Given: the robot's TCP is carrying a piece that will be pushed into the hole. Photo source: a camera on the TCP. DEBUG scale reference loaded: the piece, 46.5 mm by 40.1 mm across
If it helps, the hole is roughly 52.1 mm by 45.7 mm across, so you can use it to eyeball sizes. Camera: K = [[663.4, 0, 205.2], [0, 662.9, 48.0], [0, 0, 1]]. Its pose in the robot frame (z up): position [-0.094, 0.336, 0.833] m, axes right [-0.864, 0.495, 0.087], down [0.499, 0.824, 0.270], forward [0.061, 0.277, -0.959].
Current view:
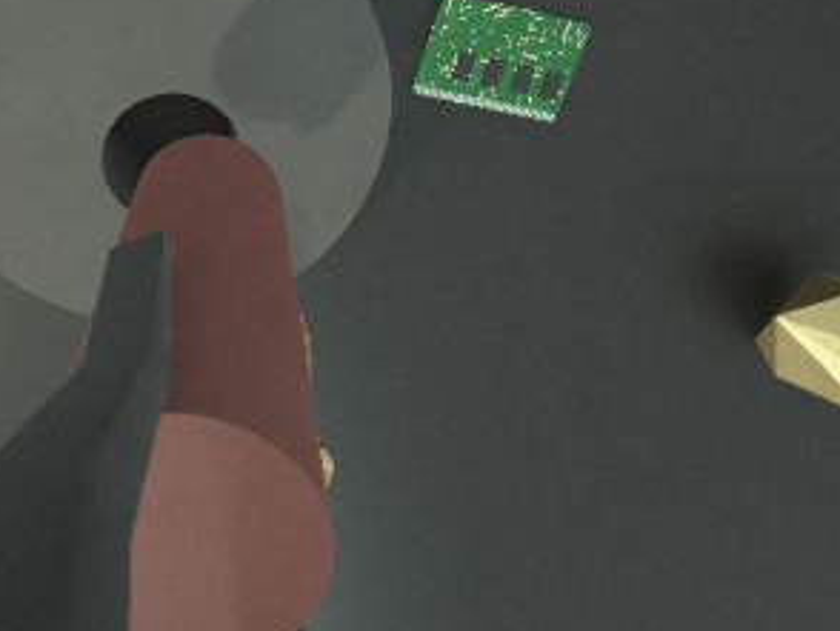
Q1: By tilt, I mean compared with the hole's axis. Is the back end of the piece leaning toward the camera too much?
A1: Yes
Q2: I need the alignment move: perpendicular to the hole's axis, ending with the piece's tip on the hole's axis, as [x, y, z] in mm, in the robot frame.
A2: [8.8, -1.8, 0.0]
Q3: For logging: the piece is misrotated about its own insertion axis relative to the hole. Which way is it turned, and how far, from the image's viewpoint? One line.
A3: clockwise 8 degrees
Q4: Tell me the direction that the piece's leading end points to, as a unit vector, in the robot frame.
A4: [-0.09, 0.12, -0.99]
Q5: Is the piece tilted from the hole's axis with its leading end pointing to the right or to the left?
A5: right
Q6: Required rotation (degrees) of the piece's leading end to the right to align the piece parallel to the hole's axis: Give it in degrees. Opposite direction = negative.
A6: -7
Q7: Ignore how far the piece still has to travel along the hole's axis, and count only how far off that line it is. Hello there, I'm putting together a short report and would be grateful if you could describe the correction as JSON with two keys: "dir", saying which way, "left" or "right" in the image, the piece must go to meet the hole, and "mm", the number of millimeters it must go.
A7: {"dir": "left", "mm": 8.8}
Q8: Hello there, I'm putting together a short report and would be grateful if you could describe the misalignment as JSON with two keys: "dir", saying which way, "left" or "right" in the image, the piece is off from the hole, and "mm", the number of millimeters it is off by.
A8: {"dir": "right", "mm": 8.8}
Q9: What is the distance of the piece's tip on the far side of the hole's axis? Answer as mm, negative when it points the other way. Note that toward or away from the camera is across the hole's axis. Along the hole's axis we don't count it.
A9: -1.8
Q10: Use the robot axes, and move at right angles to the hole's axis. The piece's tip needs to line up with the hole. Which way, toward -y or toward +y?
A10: -y
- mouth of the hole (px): (172, 159)
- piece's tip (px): (208, 204)
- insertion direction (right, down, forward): [-0.09, -0.27, 0.96]
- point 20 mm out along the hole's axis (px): (175, 188)
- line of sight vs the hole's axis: 25 degrees
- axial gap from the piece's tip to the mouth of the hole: 35.0 mm
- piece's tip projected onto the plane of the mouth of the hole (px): (198, 150)
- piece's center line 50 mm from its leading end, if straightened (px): (231, 327)
